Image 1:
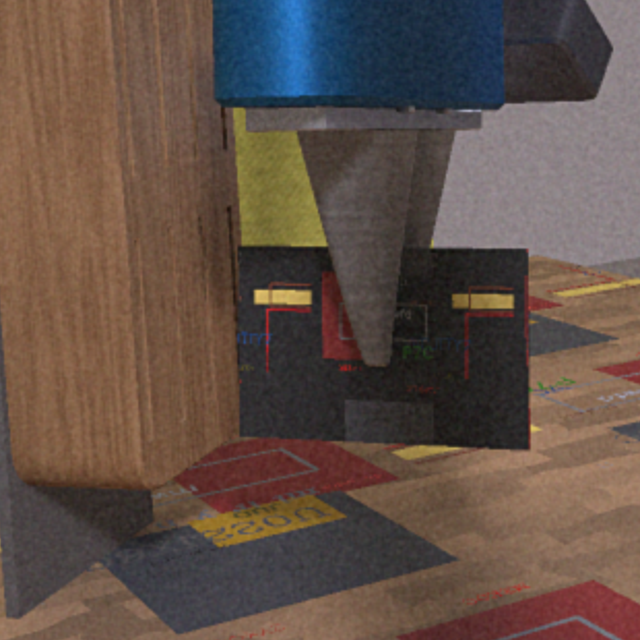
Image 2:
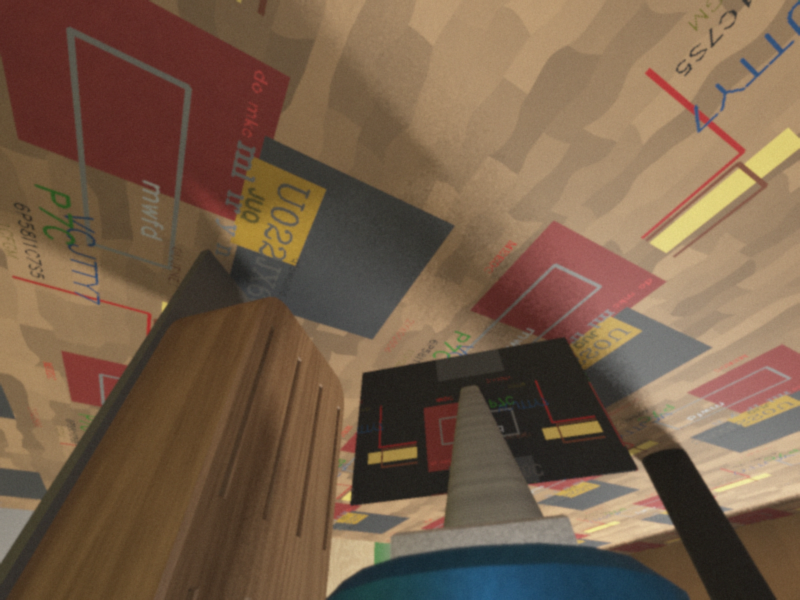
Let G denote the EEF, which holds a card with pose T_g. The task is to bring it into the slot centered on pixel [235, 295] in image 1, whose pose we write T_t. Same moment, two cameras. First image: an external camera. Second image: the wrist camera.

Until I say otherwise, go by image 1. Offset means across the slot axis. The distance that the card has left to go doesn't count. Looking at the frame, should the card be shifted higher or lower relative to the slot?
Higher
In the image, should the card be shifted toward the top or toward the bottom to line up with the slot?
Toward the top
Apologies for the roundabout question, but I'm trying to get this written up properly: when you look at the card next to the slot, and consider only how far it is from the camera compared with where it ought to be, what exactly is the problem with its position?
It's too close to the camera
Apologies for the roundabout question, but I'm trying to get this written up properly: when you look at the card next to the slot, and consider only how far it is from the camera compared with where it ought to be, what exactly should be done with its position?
Move it farther from the camera
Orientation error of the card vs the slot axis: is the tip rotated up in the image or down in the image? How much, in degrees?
up, 1 deg
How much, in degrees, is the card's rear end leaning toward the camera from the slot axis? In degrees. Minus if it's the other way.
2
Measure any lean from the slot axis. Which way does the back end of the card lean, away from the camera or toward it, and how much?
Toward the camera, 2 degrees.
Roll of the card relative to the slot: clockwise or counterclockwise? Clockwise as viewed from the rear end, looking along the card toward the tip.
clockwise
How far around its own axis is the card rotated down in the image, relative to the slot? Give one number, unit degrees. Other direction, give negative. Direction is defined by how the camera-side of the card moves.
-6
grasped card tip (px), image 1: (239, 340)
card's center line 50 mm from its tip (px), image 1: (403, 345)
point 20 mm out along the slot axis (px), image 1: (295, 295)
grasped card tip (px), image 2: (357, 428)
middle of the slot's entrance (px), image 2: (253, 396)
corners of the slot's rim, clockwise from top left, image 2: (272, 326), (275, 330), (225, 497), (219, 494)
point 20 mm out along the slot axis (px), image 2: (314, 384)
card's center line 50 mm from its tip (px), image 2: (490, 408)
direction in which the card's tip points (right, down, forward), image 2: [-0.97, 0.20, 0.14]
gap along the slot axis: 18.5 mm
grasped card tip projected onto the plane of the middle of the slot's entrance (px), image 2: (312, 436)
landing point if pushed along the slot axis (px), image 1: (179, 340)
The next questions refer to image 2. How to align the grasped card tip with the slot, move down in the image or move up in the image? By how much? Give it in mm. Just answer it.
up, 16.3 mm
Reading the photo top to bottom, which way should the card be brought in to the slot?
Toward the top
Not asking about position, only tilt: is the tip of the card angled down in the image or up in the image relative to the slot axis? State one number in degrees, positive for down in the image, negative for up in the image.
-1
